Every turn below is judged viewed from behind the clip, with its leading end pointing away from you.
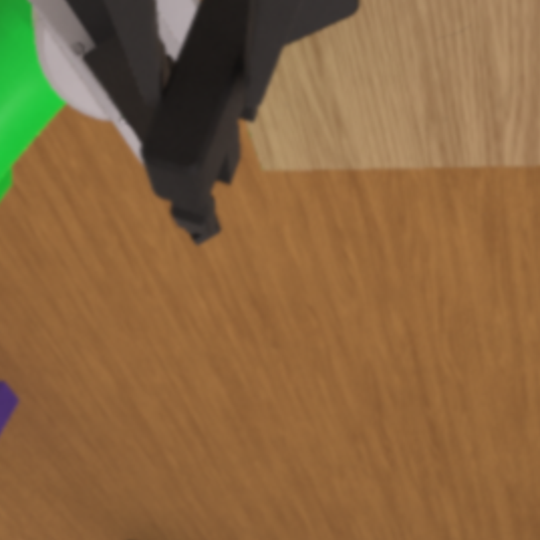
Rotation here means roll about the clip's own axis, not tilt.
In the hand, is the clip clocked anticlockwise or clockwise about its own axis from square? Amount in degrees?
19.6° clockwise
